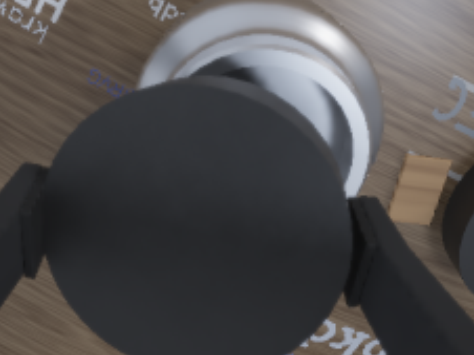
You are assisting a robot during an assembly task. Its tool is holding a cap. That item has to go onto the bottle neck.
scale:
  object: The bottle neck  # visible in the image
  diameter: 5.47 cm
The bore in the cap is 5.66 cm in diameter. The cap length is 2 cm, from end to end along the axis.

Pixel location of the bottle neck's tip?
(261, 155)
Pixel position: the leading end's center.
(207, 211)
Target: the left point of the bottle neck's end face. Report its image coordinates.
(152, 152)
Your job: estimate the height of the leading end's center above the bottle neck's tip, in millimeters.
17.8 mm
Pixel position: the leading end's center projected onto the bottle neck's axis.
(264, 187)
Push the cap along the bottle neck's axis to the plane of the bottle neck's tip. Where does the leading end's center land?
(211, 177)
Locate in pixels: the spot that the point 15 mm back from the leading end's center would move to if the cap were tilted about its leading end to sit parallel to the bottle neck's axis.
(202, 247)
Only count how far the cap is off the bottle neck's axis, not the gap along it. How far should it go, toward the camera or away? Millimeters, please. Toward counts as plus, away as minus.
+6.1 mm
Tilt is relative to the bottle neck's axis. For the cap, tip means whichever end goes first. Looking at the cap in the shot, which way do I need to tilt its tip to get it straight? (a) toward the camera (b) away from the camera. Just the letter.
a
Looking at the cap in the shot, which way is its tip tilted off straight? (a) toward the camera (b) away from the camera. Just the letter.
b
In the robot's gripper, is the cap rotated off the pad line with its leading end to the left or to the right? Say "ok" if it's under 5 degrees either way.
Right
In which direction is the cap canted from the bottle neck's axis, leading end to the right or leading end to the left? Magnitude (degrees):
Right, 7 degrees
